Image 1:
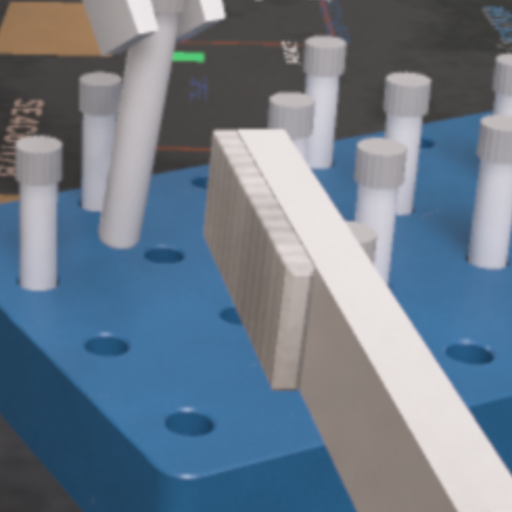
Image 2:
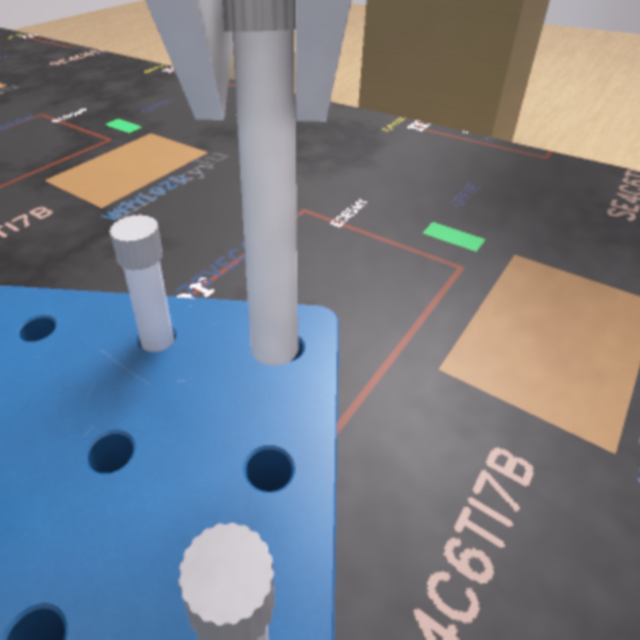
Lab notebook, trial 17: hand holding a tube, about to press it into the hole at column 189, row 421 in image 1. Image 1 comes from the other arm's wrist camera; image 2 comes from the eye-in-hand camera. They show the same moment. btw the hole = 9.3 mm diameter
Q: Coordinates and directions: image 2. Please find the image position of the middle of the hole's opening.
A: [284, 346]
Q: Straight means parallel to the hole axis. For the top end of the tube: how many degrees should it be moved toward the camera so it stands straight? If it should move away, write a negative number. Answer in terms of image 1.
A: -8°
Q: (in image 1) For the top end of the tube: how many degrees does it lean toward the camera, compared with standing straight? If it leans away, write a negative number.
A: +8°
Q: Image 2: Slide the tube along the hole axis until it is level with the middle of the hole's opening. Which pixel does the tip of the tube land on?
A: [276, 444]
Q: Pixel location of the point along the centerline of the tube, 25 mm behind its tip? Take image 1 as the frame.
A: [136, 131]
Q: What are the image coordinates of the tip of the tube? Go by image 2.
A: [274, 352]
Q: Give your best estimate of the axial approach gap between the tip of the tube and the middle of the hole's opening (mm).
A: 27.5
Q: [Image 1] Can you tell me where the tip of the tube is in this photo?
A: [118, 238]
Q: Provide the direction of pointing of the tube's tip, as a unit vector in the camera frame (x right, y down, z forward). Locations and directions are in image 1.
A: [-0.06, 0.85, 0.53]
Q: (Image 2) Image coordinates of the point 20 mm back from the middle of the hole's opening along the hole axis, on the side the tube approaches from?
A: [284, 284]
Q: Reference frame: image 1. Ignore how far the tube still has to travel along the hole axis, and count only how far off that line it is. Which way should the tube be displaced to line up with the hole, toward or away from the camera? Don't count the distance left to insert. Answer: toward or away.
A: toward
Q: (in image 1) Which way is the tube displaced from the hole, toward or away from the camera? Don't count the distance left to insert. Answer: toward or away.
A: away
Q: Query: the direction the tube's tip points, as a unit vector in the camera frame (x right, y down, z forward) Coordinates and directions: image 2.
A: [0.04, 0.91, 0.42]
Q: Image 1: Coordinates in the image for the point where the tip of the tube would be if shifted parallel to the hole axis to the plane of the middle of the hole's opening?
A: [115, 357]
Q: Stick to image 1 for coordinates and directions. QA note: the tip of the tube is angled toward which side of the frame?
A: Left
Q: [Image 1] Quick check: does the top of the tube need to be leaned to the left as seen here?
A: Yes.
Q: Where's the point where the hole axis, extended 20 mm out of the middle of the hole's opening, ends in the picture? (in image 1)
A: [194, 330]
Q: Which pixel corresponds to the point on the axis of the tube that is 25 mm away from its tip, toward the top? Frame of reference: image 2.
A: [269, 221]
